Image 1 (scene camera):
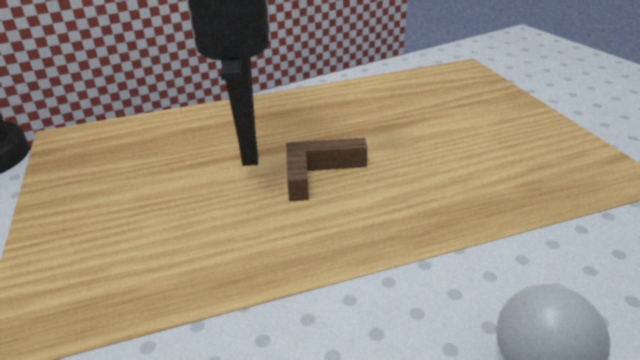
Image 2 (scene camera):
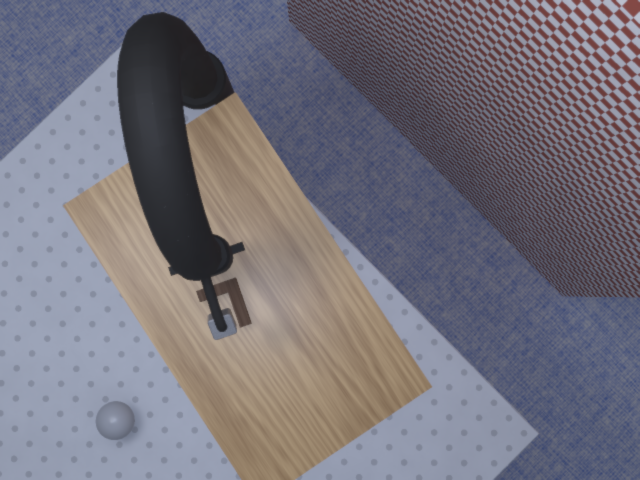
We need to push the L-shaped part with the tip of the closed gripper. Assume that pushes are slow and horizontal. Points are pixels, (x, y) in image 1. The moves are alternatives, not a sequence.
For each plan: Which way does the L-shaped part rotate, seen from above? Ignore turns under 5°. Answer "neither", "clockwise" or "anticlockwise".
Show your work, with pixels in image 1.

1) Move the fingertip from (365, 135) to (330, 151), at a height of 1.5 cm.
Center of mass: (316, 162)
Looking along the push, its line passes 0.1 cm right of the center of mass.
The fingertip meets that side 55° from head-on, so it slides along it, and the force ends up left of the center of mass.
That turns it clockwise.
Answer: clockwise

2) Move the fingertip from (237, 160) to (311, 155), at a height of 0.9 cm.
Center of mass: (316, 162)
Looking along the push, its line passes 1.6 cm left of the center of mass.
Pushing on the left turns it clockwise.
Answer: clockwise

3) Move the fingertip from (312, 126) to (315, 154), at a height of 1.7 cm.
Center of mass: (316, 162)
The line of the push goes through the center of mass.
That leaves almost no lever to turn it.
Answer: neither
